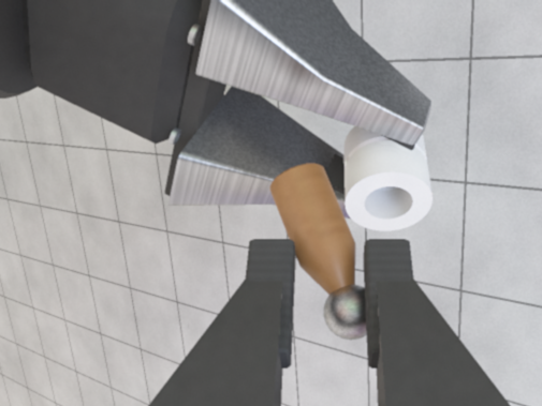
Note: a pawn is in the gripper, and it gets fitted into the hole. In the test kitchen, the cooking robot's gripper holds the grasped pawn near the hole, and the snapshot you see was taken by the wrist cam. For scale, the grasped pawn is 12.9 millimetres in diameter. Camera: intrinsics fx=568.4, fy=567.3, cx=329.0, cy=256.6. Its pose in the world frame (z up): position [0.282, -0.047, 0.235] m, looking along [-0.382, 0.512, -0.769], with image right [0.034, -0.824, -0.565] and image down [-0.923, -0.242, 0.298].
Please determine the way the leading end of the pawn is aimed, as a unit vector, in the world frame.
[0.72, 0.65, -0.25]

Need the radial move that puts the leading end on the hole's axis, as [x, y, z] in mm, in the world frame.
[-19.5, -13.0, -23.5]

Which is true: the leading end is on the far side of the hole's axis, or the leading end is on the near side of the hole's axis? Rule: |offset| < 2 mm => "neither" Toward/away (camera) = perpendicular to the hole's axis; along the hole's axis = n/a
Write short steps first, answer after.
Leading end at (296, 177), hole at (388, 203)
Gap along the axis ≈ 13.8 mm
Pushed straight in, it lands at (298, 135)
Its miss has a component of 69.7 px to the near side
Scale that way ≈ 2.84 px/mm
Offset = 69.7 / 2.84 = 24.5 mm
Final answer: Near side

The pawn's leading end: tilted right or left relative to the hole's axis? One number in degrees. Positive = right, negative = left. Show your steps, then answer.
Leading end at (296, 177)
30 mm back along its center line: (346, 301)
If it were straight, that would be at (290, 290)
The difference has a component of 52.8 px right
At about 5.01 px/mm, that's 52.8 / 5.01 = 10.5 mm
Its rear end leans asin(10.5 / 30) = 20° that way, so its leading end points left
Final answer: -20

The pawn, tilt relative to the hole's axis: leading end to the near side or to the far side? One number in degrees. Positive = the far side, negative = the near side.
-22

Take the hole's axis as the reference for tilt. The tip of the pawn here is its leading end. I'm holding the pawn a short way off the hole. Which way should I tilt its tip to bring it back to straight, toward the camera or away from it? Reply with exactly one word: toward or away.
away

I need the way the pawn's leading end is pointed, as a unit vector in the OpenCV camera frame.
[-0.37, -0.90, 0.25]

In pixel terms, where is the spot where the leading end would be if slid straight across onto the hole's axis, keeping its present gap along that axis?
(391, 243)

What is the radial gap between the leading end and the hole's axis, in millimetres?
33.1
